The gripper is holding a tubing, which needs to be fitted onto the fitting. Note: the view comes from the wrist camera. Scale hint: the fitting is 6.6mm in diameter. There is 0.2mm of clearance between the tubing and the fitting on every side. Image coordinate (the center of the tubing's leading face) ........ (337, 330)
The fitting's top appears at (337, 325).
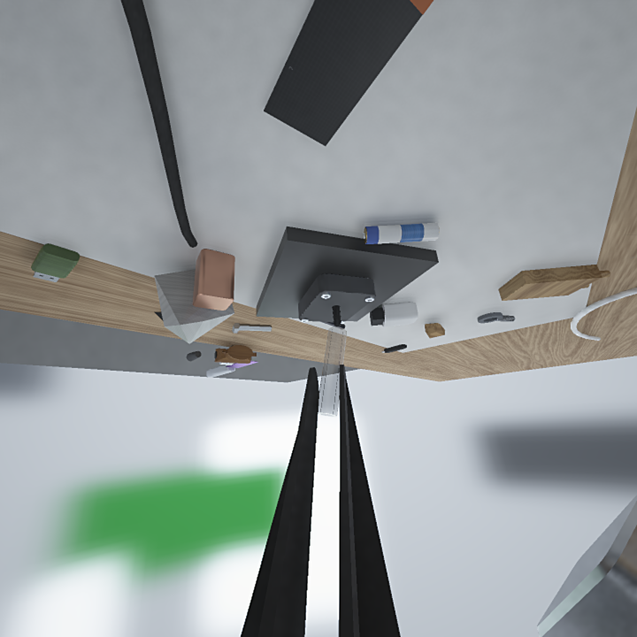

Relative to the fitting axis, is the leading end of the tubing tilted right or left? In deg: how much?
12 degrees right

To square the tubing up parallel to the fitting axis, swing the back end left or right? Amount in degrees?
12 degrees right

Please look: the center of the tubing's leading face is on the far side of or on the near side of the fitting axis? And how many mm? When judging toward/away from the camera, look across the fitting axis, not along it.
Can't tell exactly from this view: probably between 53.0 mm to the near side and 41.0 mm to the near side. I'd look again from closer, or from another side.

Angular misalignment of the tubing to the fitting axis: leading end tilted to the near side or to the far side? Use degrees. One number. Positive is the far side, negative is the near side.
8

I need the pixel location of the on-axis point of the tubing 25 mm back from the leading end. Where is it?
(332, 369)

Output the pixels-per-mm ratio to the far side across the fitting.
0.4

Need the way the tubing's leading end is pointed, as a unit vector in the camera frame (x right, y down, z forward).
[0.15, -0.89, 0.44]

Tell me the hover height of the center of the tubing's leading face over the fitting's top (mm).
18.0

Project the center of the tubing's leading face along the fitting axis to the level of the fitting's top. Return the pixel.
(335, 303)

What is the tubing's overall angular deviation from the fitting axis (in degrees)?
14

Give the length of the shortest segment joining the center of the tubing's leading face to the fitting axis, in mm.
46.1
